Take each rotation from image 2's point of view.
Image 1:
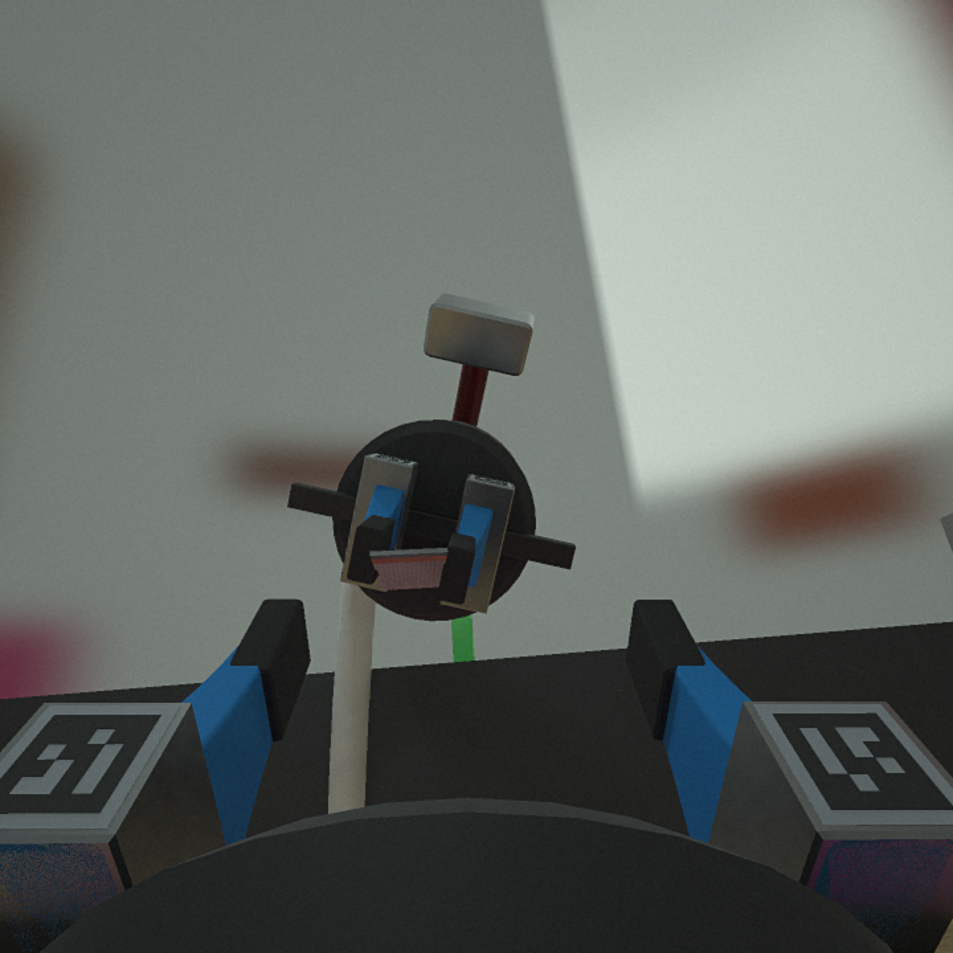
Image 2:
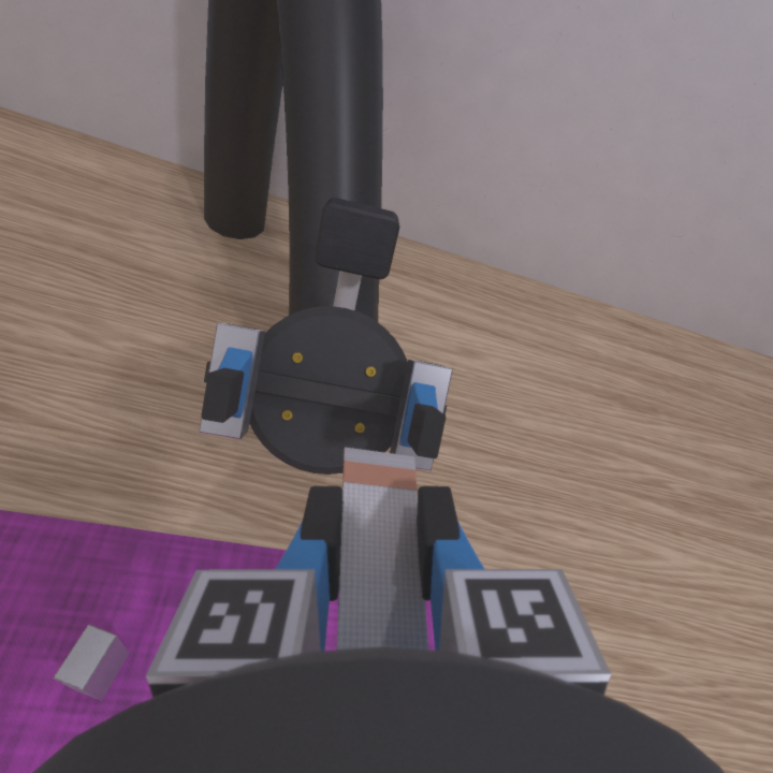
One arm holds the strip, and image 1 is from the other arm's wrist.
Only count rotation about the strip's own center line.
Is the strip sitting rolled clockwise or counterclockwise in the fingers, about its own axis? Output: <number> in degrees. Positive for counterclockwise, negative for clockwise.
-16
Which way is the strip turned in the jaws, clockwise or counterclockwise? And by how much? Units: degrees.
clockwise, 16 degrees
